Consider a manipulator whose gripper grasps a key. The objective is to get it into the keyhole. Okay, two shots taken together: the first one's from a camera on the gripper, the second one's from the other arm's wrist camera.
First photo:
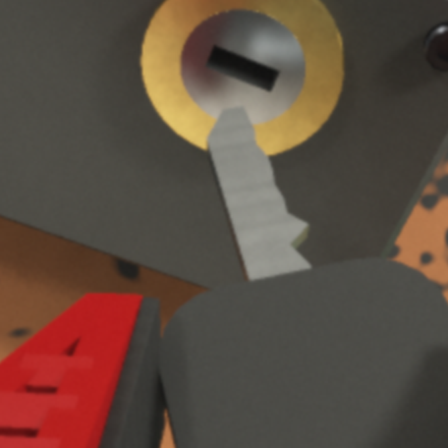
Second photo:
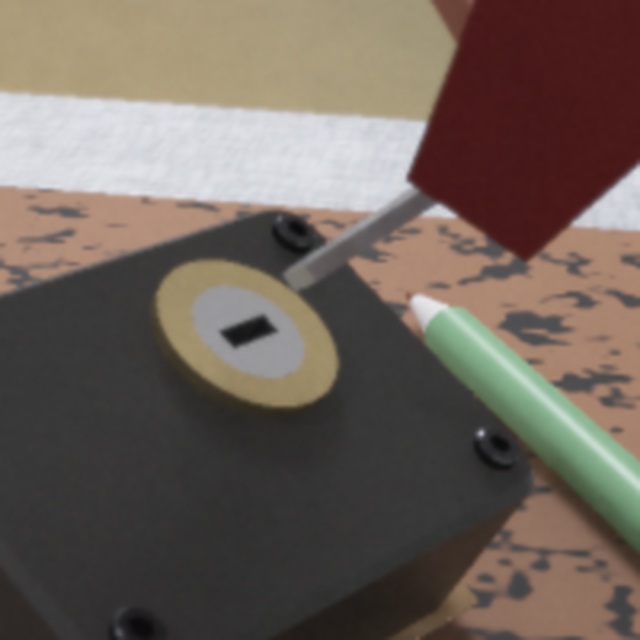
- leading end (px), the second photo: (290, 281)
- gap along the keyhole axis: 8.4 mm
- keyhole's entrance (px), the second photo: (248, 331)
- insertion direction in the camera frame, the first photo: [0.01, -0.51, 0.86]
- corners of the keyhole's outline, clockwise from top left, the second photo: (217, 331), (263, 314), (279, 331), (233, 349)
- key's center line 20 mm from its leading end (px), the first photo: (291, 294)
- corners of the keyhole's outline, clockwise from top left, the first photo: (213, 44), (280, 70), (271, 92), (204, 66)
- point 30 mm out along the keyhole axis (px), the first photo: (214, 230)
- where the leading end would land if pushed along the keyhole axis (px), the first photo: (239, 77)
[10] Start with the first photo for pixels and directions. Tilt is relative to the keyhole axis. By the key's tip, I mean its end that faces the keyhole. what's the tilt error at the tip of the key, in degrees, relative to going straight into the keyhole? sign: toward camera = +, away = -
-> +21°
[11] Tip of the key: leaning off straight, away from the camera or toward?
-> Toward
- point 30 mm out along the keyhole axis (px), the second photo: (384, 113)
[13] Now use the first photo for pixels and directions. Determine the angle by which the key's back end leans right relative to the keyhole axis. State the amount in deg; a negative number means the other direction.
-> 22
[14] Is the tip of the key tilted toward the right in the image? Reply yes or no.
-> no
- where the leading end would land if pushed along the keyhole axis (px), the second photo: (254, 338)
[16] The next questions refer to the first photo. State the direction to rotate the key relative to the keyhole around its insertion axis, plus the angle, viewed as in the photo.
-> clockwise, 21°
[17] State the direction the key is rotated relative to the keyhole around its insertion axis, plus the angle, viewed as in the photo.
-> counterclockwise, 21°
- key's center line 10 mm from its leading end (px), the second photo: (373, 227)
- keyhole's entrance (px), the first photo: (242, 68)
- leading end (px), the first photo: (232, 114)
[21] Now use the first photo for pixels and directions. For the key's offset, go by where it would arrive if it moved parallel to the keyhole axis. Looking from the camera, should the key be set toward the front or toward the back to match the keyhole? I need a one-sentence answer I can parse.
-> It should be set toward the front.
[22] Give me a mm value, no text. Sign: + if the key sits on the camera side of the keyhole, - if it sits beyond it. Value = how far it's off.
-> -0.9
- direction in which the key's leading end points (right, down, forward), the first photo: [-0.29, -0.79, 0.54]
